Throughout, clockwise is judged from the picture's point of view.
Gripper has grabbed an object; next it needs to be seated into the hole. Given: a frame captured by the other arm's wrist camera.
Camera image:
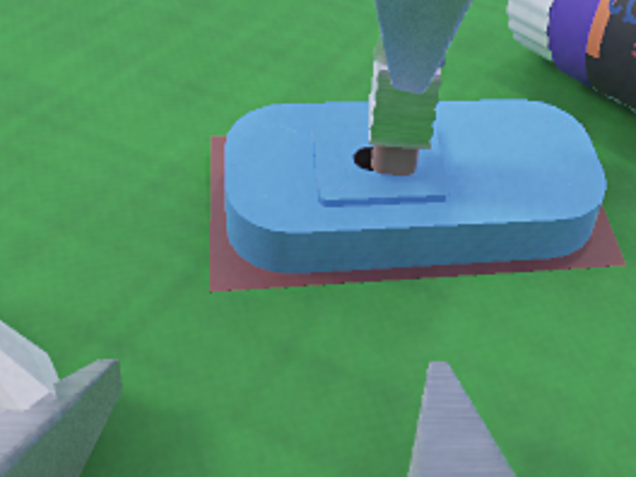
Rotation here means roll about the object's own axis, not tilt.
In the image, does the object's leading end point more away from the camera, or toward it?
away
